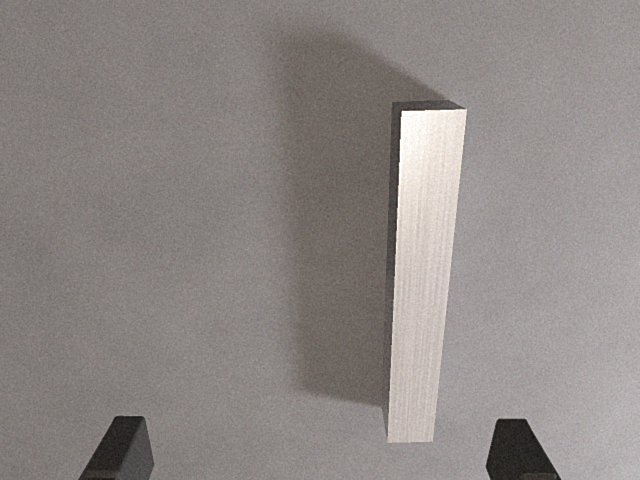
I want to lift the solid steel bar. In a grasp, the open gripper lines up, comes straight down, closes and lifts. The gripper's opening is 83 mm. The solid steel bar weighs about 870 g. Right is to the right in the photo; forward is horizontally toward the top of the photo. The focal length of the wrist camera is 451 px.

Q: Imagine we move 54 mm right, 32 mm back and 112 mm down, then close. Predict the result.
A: It's held firmly, and lifts cleanly.
